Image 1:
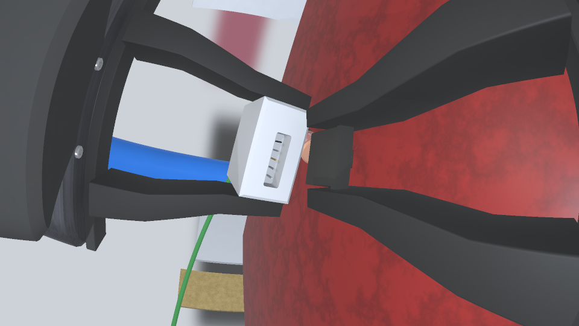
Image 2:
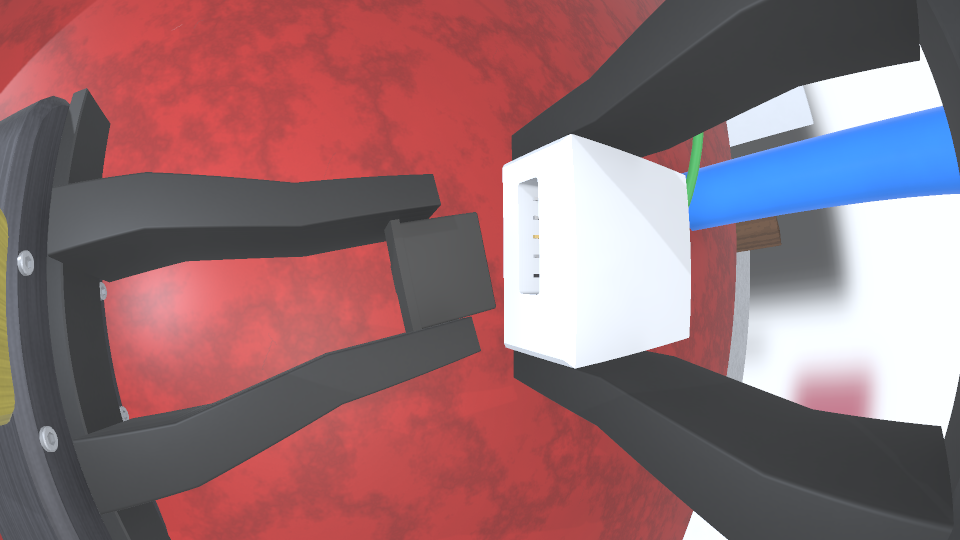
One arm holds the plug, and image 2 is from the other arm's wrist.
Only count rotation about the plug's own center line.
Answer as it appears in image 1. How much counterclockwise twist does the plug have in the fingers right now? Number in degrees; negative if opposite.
-9
